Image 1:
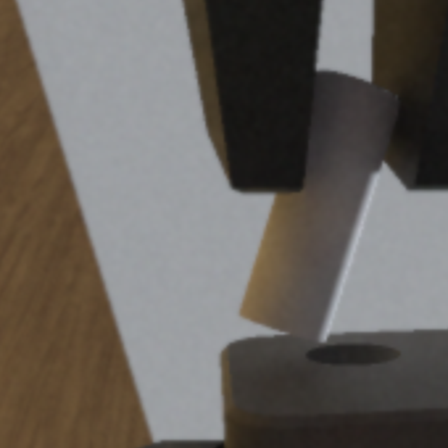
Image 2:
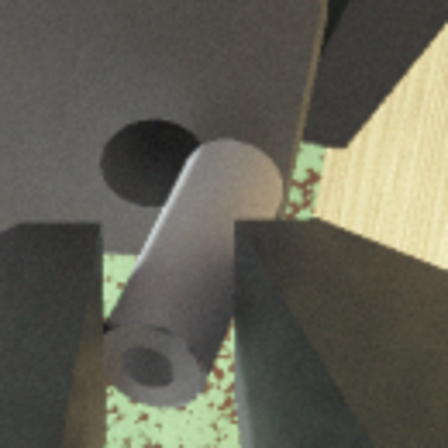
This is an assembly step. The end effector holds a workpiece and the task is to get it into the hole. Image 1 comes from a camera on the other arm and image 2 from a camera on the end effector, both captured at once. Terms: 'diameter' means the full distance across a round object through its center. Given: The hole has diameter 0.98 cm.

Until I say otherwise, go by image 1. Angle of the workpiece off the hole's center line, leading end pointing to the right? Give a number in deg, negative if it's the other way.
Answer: -19
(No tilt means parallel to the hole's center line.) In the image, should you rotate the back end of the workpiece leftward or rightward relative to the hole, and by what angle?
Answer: Leftward, 19°
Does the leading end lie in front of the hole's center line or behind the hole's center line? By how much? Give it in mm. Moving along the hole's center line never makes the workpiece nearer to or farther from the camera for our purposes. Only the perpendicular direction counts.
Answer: 2 mm in front
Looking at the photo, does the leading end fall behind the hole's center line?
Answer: no
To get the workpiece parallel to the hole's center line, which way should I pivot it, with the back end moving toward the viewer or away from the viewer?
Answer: toward
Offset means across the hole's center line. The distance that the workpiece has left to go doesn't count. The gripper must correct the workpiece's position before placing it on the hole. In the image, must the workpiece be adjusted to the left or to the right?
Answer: To the right
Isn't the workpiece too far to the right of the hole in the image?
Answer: No
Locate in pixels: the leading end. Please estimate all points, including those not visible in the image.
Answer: [282, 328]
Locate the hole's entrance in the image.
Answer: [352, 354]
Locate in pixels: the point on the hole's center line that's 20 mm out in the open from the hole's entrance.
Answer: [350, 154]
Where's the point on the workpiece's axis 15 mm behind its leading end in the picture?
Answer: [327, 183]
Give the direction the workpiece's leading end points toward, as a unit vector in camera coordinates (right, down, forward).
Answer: [-0.31, 0.94, 0.11]
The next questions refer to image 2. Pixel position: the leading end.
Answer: [234, 181]
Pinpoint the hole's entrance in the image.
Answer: [153, 164]
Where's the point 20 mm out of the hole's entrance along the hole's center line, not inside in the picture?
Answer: [160, 301]
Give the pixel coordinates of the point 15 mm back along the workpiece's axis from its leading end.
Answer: [185, 286]
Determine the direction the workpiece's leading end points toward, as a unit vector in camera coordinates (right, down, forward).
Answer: [0.35, -0.55, 0.76]
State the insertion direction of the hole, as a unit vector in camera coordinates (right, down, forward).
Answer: [0.01, -0.53, 0.85]
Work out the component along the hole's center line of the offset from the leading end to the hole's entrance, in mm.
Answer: 3
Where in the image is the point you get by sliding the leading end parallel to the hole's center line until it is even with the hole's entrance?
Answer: [231, 162]
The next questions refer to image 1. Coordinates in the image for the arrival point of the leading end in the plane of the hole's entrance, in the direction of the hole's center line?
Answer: [283, 359]
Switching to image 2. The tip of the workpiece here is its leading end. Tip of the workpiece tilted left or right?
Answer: Right
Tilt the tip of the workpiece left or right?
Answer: Left
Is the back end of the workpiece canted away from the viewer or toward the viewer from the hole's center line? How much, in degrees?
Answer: 1° away
